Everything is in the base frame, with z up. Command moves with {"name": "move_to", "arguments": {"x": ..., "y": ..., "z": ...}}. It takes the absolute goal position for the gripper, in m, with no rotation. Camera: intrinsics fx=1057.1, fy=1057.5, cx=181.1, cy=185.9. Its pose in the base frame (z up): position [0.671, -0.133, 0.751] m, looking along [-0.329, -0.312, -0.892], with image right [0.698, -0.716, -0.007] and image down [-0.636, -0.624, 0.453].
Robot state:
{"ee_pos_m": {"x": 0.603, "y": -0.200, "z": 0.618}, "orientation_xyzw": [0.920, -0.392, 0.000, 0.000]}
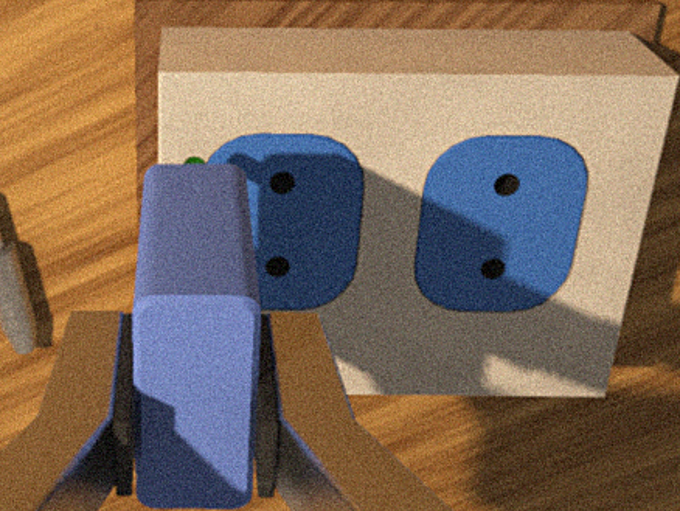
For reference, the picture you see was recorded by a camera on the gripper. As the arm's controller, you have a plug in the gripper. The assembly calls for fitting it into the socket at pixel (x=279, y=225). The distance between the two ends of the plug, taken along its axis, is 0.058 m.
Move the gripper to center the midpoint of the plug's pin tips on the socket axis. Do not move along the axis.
{"name": "move_to", "arguments": {"x": 0.608, "y": -0.219, "z": 0.618}}

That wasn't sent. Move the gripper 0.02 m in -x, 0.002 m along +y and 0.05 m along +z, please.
{"name": "move_to", "arguments": {"x": 0.583, "y": -0.198, "z": 0.668}}

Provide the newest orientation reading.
[0.920, -0.392, 0.000, 0.000]
